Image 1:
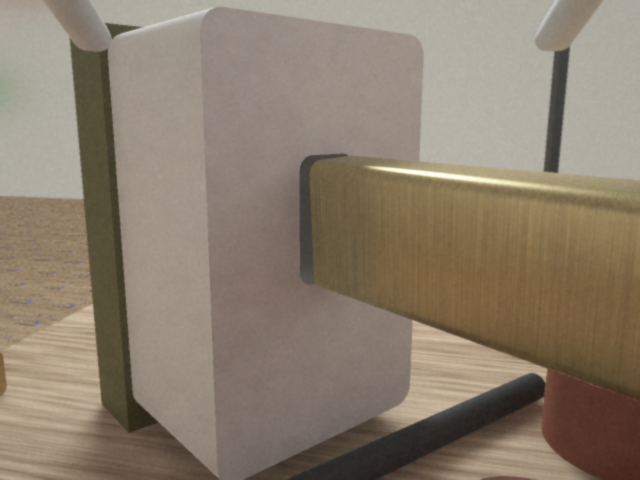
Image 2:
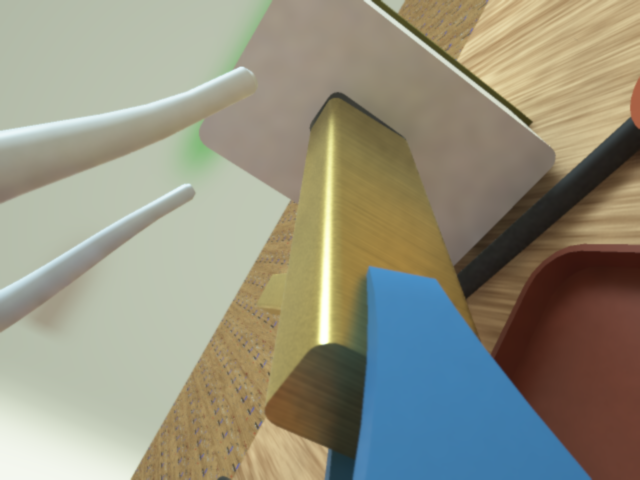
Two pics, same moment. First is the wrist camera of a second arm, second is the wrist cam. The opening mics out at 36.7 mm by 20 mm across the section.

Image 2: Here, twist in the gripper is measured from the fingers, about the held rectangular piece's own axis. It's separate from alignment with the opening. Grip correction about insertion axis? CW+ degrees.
-19°
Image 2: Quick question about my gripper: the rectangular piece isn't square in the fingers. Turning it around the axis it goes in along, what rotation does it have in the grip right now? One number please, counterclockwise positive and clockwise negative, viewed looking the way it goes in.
-19°
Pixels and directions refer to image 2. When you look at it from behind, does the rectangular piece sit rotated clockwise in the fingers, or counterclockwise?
clockwise
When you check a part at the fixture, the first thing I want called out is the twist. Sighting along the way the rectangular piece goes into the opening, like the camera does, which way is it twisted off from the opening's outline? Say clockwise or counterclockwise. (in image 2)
counterclockwise
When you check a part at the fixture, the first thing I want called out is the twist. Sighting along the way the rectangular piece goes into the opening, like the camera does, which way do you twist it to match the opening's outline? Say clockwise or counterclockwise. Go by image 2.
clockwise
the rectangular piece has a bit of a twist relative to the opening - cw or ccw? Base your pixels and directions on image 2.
ccw
